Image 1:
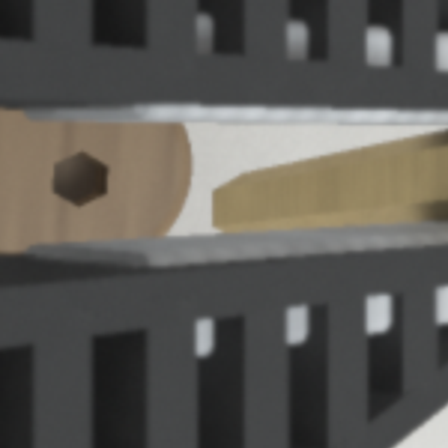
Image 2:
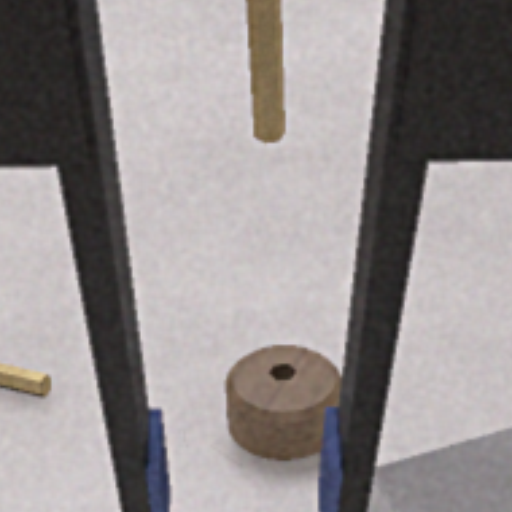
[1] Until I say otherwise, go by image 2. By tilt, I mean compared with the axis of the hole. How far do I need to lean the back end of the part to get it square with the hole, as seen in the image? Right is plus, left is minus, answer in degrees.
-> 2°
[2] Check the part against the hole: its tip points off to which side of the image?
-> Right
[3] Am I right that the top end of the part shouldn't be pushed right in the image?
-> No
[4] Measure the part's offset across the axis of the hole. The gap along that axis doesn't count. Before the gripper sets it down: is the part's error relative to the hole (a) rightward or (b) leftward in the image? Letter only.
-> b
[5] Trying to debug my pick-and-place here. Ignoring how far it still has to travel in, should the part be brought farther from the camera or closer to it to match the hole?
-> Closer
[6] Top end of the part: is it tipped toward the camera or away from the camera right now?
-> toward
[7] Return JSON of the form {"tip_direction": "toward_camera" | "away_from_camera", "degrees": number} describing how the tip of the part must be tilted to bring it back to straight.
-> {"tip_direction": "toward_camera", "degrees": 4}
